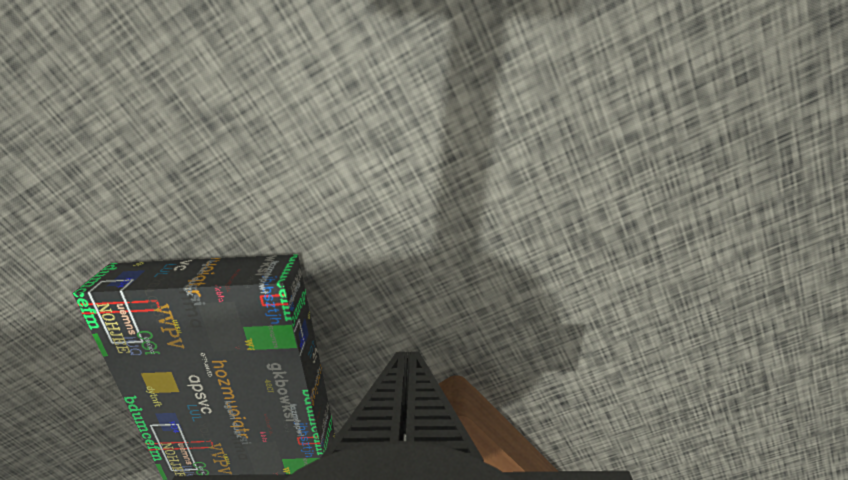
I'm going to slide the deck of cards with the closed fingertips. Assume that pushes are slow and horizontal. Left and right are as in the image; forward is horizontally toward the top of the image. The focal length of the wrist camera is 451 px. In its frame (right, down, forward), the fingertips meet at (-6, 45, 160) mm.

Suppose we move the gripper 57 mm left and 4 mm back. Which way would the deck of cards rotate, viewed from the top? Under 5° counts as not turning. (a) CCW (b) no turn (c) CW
b

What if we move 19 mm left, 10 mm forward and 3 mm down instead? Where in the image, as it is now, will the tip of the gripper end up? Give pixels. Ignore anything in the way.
(352, 338)

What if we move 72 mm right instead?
(612, 365)
